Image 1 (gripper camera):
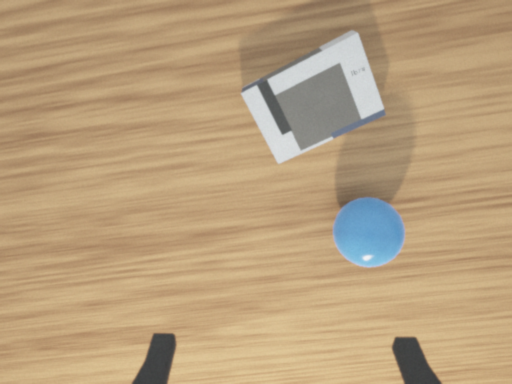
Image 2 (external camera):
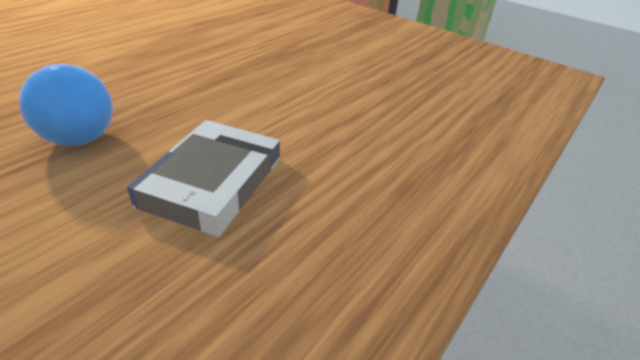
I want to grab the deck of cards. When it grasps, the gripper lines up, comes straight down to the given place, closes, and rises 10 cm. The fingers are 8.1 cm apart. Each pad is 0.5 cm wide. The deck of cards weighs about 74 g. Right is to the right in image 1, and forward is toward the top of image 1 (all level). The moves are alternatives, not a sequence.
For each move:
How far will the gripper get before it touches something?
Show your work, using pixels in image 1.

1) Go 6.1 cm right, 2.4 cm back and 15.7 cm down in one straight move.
Path of the gripper's tip: (284, 340) to (349, 191)
Height above the table: 18.3 cm to 2.6 cm
Nothing is in the way.
Answer: All the way

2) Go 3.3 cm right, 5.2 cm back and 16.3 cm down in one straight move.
Path of the gripper's tip: (284, 340) to (309, 216)
Height above the table: 18.3 cm to 1.9 cm
After 14.2 cm, a finger hits the ball at (370, 232).
Answer: About 14.2 cm

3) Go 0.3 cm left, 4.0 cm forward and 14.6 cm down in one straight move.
Path of the gripper's tip: (284, 340) to (270, 116)
Height above the table: 18.3 cm to 3.7 cm
Nothing is in the way.
Answer: All the way

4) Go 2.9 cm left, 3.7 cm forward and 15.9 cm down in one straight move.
Path of the gripper's tip: (284, 340) to (232, 115)
Height above the table: 18.3 cm to 2.4 cm
Nothing is in the way.
Answer: All the way
